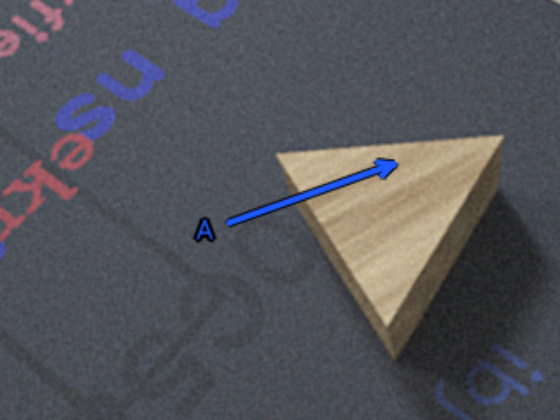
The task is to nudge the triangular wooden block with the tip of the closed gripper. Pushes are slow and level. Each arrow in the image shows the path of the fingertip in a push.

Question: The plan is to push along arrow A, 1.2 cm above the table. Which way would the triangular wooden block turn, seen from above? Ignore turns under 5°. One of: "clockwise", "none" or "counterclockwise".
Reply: clockwise
